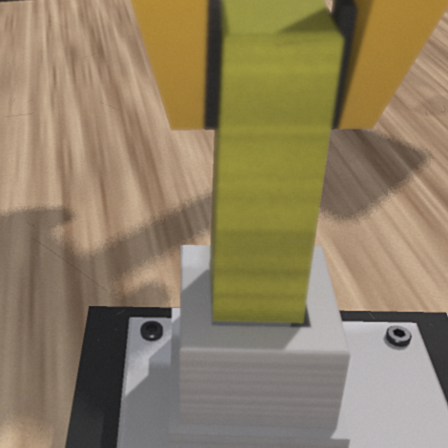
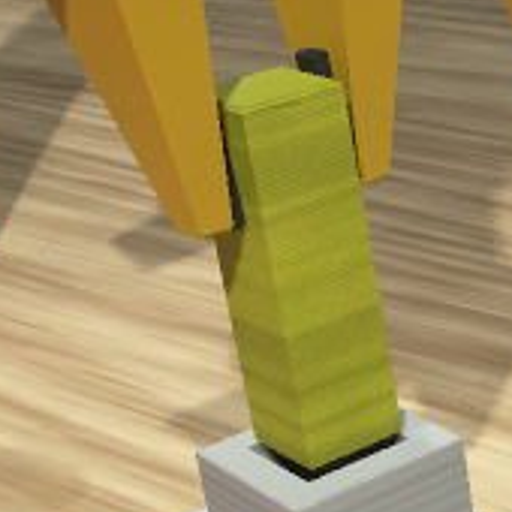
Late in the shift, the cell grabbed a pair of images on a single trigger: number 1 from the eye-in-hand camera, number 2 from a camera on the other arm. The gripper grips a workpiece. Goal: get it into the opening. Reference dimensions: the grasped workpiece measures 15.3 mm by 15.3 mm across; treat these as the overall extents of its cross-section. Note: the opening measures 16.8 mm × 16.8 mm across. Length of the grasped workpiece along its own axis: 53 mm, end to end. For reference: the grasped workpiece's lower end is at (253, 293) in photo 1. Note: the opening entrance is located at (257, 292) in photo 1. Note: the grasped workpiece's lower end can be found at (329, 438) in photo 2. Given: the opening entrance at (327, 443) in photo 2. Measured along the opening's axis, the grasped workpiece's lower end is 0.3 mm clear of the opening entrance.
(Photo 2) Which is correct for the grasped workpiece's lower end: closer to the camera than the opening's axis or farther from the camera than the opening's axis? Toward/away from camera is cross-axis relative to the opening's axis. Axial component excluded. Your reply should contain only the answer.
Farther
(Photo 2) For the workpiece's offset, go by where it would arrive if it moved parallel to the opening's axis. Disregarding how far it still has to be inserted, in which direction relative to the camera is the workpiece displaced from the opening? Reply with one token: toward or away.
away
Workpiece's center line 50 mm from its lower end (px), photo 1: (275, 31)
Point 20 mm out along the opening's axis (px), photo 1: (263, 203)
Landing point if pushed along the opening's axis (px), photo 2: (329, 440)
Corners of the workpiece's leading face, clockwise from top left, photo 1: (213, 267), (287, 268), (298, 322), (216, 320)
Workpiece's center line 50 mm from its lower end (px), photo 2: (266, 105)
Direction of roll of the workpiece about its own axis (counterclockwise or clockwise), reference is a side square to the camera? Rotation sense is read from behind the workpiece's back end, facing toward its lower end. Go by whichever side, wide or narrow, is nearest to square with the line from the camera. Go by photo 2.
Counterclockwise
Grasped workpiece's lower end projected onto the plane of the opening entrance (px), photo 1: (253, 294)
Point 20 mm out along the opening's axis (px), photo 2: (304, 315)
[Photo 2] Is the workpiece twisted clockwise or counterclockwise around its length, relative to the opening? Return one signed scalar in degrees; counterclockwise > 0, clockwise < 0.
0.1
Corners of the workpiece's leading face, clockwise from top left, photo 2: (262, 443), (344, 408), (396, 434), (313, 471)
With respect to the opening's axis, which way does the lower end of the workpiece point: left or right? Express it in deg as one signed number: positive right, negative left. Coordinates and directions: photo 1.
-0.5
